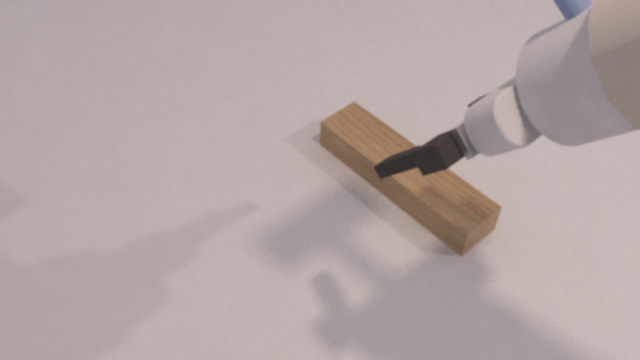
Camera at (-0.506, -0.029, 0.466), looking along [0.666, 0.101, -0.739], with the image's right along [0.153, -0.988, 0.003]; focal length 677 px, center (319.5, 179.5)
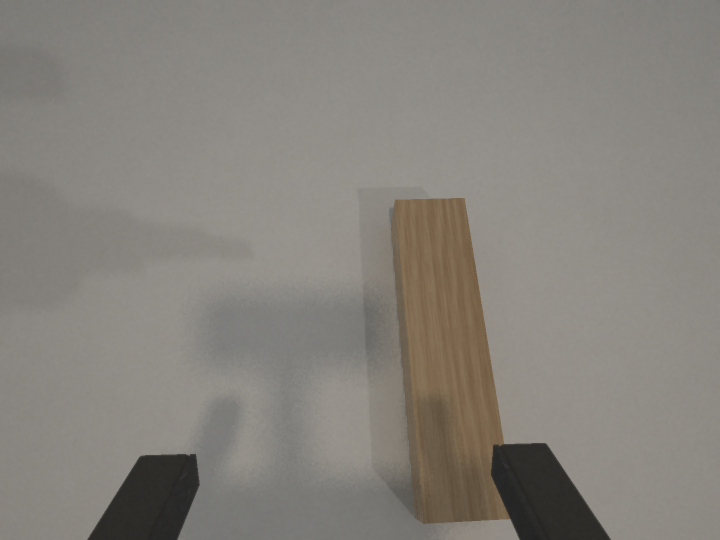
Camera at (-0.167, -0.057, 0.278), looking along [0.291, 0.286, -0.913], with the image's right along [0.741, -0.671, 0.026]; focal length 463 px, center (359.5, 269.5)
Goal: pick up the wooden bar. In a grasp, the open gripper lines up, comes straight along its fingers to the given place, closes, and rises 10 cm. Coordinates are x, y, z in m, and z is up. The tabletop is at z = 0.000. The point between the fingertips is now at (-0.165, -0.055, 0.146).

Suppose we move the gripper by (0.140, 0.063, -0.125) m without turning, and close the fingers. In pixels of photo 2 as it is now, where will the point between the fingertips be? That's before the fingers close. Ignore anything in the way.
(445, 229)

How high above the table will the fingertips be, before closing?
0.021 m

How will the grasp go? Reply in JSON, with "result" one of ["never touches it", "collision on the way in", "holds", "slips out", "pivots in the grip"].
{"result": "holds"}

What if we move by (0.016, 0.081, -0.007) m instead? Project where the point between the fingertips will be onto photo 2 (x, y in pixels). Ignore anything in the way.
(224, 236)

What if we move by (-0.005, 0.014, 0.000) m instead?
(300, 435)

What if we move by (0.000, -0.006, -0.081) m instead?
(357, 480)
